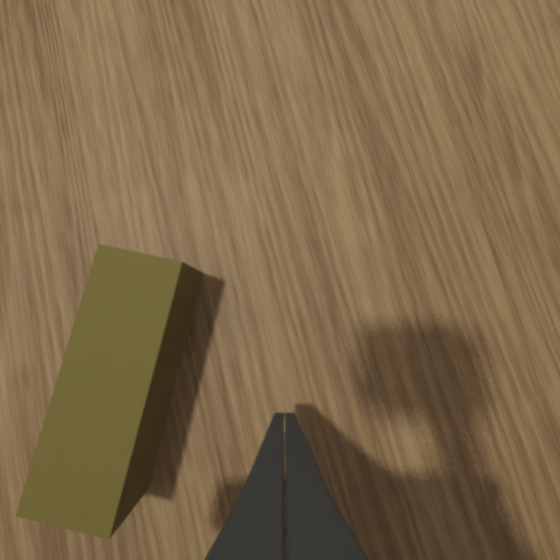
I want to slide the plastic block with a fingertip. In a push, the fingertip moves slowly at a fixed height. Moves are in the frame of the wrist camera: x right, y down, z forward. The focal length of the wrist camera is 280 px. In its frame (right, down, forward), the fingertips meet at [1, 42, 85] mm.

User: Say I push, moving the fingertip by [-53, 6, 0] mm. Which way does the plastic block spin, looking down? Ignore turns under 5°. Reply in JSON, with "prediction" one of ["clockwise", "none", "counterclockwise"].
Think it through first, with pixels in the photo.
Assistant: The push goes from [284, 416] to [110, 436].
In the photo, it goes mostly left.
The center of mass is at [125, 374]. Projected to the push's height, it's at [115, 377].
The push's line passes below the center of mass.
Pushing left, below the center of mass, turns it clockwise.
Answer: {"prediction": "clockwise"}

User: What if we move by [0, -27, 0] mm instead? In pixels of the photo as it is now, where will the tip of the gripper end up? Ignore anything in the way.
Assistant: [284, 328]

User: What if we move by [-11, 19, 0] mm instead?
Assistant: [249, 478]

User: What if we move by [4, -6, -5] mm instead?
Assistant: [298, 403]

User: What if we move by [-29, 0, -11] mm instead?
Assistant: [175, 436]

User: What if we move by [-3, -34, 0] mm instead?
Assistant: [274, 304]
